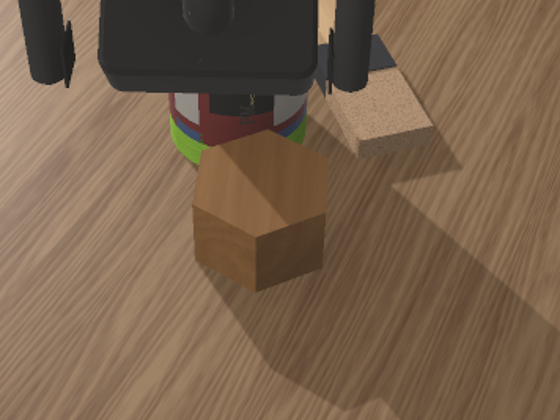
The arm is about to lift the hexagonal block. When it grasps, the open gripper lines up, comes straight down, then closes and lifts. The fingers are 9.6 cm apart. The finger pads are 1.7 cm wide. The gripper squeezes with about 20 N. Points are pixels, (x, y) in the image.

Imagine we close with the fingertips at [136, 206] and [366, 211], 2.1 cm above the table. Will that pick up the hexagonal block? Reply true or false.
true
